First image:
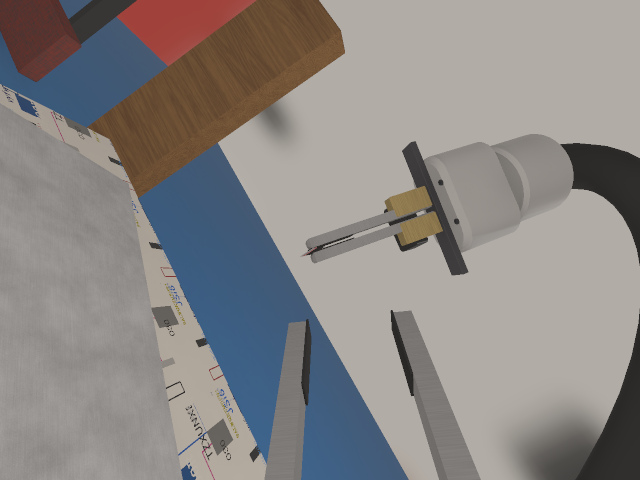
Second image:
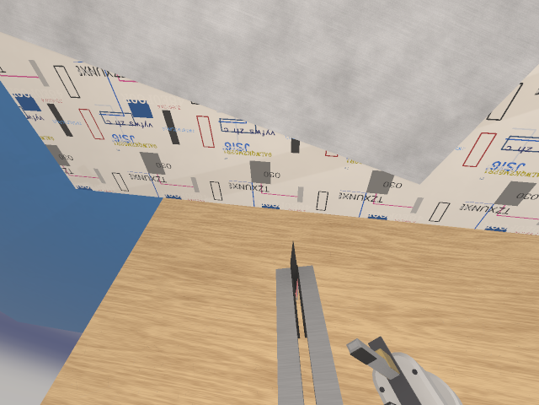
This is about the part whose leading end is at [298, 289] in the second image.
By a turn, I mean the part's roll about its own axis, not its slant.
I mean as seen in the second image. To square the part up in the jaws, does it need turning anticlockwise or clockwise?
Anticlockwise

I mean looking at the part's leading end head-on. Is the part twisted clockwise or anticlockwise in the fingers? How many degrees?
12° anticlockwise
